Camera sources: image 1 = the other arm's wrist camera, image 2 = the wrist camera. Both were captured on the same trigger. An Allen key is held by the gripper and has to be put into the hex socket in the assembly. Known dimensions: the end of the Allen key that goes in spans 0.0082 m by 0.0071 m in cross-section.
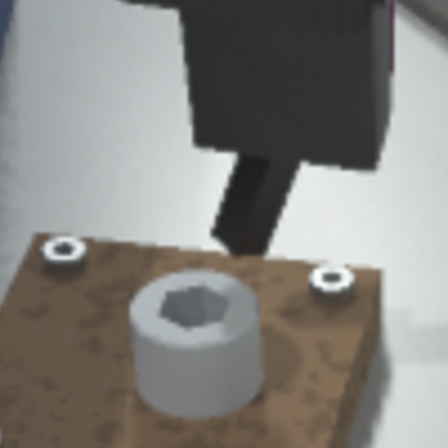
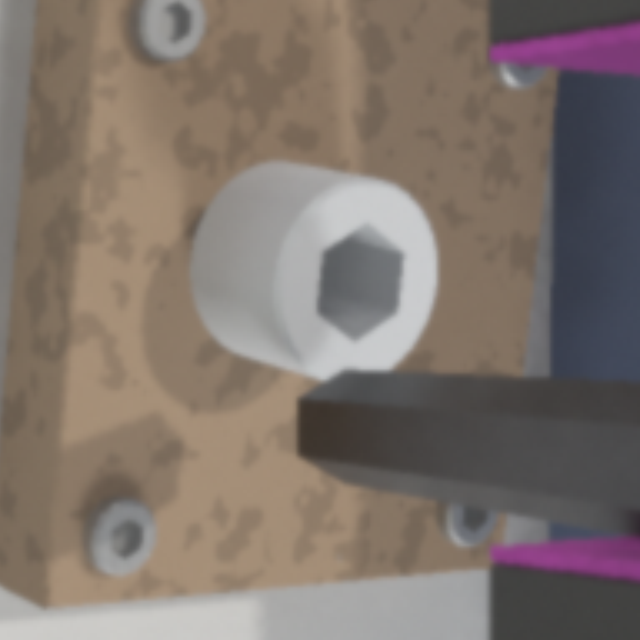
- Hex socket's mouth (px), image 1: (194, 306)
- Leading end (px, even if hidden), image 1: (241, 235)
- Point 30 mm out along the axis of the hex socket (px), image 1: (177, 89)
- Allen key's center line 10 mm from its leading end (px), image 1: (260, 180)
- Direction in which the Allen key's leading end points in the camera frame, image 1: [-0.34, 0.54, 0.77]
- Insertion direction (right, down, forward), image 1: [-0.04, 0.73, 0.68]
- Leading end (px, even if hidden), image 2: (341, 426)
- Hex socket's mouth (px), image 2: (360, 282)
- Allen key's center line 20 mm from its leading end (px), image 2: (449, 438)
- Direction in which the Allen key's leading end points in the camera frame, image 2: [-0.30, 0.01, 0.95]
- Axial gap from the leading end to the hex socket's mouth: 4.0 mm
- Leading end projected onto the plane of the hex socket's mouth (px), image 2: (307, 414)
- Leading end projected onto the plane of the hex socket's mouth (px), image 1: (242, 262)
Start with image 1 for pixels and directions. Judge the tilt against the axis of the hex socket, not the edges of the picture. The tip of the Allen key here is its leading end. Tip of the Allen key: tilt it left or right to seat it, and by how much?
Right by 16°
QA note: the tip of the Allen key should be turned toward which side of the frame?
Right
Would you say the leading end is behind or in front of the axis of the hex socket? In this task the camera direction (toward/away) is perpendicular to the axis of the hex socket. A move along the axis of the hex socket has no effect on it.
Behind
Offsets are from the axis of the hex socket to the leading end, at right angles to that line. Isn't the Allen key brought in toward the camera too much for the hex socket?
No
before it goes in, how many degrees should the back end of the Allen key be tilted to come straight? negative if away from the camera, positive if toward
-15°
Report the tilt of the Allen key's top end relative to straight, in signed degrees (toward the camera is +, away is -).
+15°
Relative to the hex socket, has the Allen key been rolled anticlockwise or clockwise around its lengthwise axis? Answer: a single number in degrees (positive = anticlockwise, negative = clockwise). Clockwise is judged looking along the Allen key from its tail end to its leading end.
1
